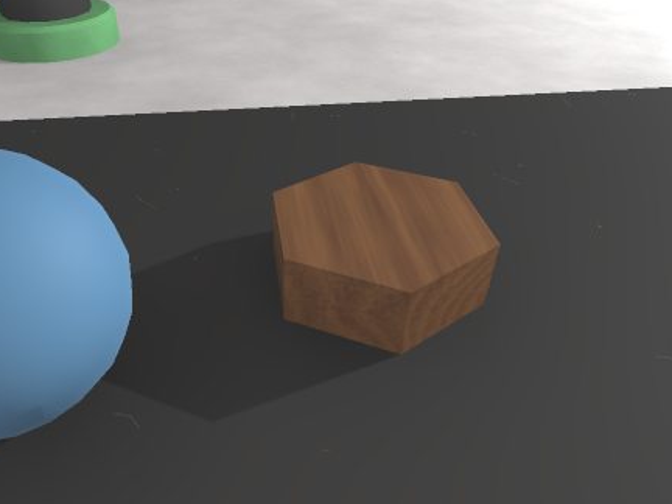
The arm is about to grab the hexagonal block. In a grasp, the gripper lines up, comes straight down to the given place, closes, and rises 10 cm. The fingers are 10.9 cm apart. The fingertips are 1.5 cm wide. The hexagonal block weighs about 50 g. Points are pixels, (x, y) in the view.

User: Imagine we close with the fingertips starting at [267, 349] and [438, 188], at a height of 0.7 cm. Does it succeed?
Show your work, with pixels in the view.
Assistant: Way in: clear.
The fingers overlap it by 1.6 cm from their tips.
Width at the pads: 6.7 cm
Once gripped, the pads press on it about 10° from head-on.
Weight: about 50 g
Center of mass: [375, 246], 0.3 cm horizontally from the middle of where it's gripped
The pads can hold that.
Answer: Yes
